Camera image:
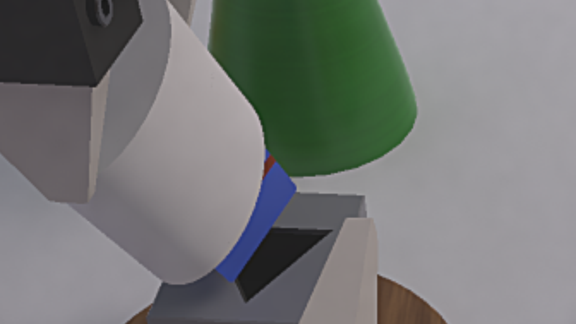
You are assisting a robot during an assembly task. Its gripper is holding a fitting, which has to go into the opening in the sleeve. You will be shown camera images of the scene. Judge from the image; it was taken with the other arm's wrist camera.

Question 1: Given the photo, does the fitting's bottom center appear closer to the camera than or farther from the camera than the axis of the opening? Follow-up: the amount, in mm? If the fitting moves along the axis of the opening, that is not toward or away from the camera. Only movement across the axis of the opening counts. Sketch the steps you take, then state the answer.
Bottom at [242, 225], opening at [262, 251]
Gap along the axis ≈ 6.9 mm
Pushed straight in, it lands at [247, 251]
Its miss has a component of 3.2 px farther from the camera
Scale that way ≈ 3.11 px/mm
Offset = 3.2 / 3.11 = 1.0 mm
Answer: 1.0 mm farther
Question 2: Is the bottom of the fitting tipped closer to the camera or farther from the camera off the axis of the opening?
Farther
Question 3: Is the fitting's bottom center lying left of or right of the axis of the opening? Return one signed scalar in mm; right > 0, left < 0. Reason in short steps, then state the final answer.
Bottom at [242, 225], opening at [262, 251]
Gap along the axis ≈ 6.9 mm
Pushed straight in, it lands at [247, 251]
Its miss has a component of 14.4 px left
Scale that way ≈ 4.88 px/mm
Offset = 14.4 / 4.88 = 3.0 mm
Answer: -3.0
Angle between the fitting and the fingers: 26°
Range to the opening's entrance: 20.8 cm
